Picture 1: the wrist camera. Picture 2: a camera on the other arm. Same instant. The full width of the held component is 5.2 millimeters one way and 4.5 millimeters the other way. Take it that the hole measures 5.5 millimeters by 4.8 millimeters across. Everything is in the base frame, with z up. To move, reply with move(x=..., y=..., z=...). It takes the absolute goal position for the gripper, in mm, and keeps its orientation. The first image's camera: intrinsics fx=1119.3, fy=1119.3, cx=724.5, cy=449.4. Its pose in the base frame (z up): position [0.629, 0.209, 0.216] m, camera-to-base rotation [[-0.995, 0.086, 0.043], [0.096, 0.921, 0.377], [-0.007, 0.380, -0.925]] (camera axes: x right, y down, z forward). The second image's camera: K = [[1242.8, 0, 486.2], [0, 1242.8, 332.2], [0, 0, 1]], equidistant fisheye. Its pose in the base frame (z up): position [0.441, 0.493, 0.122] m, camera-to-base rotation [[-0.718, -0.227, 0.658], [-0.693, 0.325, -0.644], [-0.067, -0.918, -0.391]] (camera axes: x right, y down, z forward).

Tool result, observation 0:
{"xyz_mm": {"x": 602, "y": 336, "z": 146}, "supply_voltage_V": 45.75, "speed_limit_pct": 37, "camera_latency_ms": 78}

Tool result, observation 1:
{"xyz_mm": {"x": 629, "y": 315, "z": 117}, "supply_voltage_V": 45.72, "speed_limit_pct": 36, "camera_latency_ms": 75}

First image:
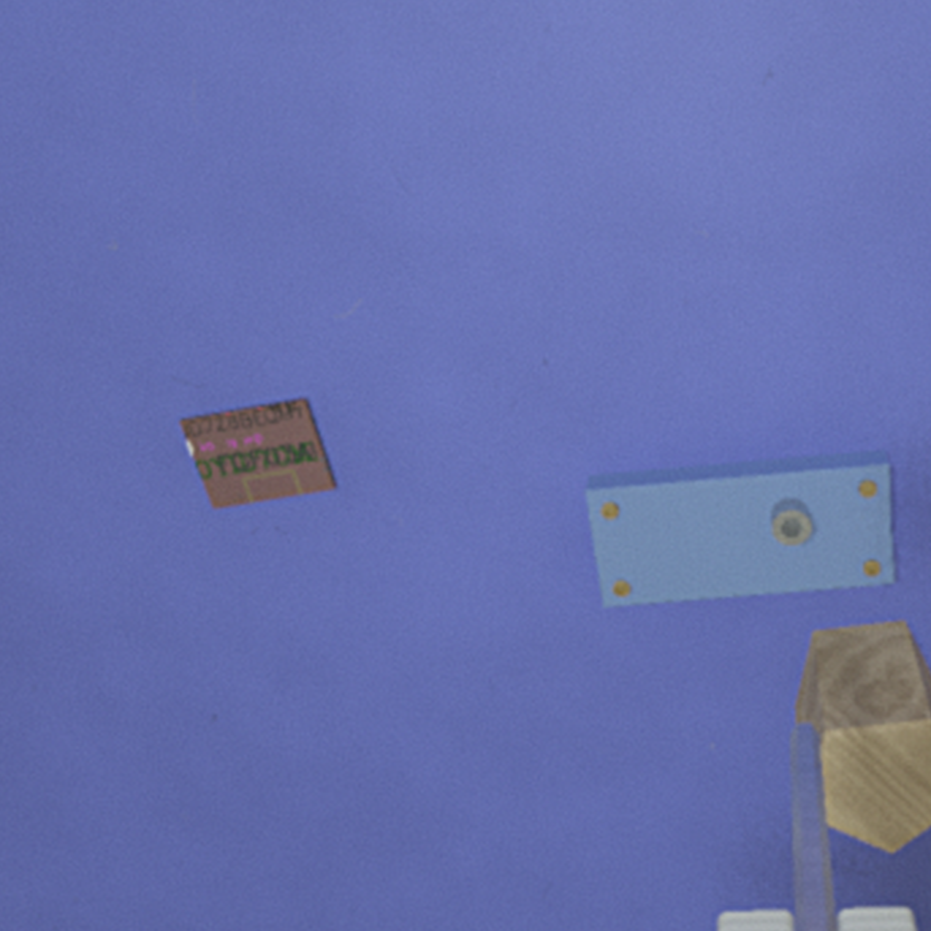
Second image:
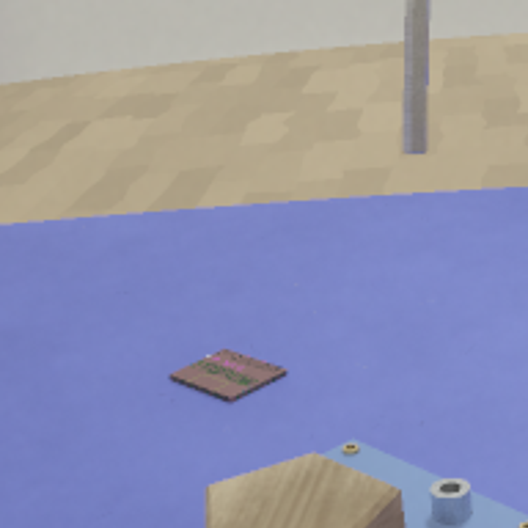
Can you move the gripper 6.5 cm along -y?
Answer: move(x=629, y=250, z=117)
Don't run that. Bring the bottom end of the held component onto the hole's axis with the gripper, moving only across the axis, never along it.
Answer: move(x=627, y=315, z=117)
